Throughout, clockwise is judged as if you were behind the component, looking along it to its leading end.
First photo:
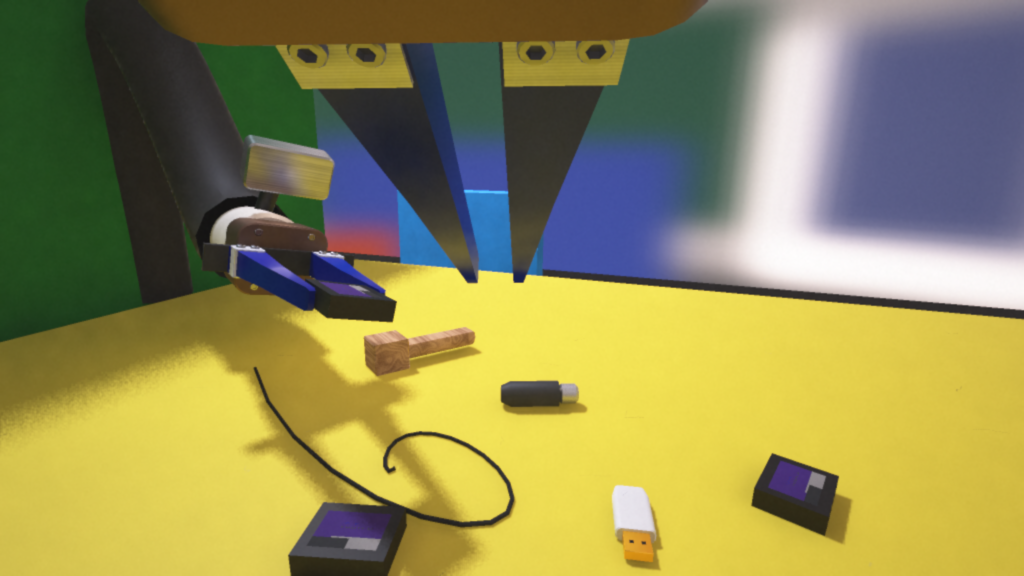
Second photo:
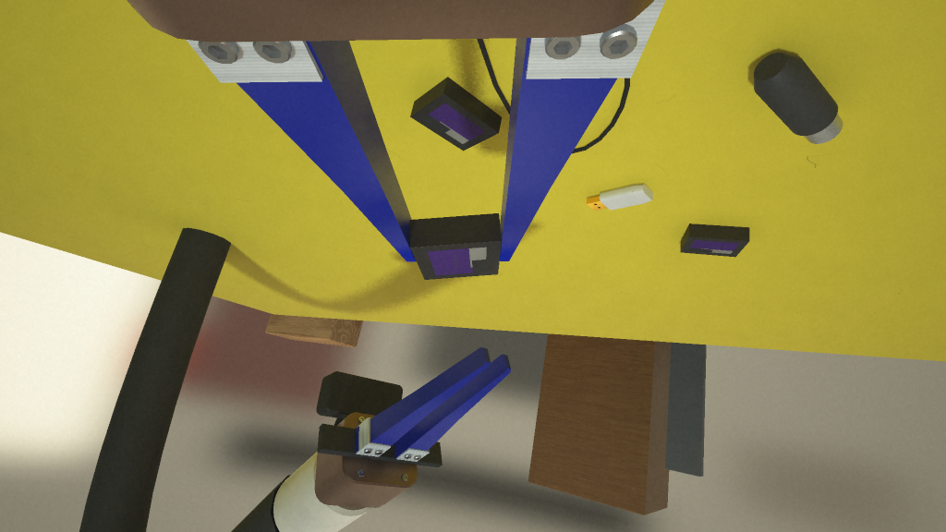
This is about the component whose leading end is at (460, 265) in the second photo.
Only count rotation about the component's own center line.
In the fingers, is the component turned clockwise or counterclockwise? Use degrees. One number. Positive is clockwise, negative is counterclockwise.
-4
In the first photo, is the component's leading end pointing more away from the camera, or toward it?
Toward
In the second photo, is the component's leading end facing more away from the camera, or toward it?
Away
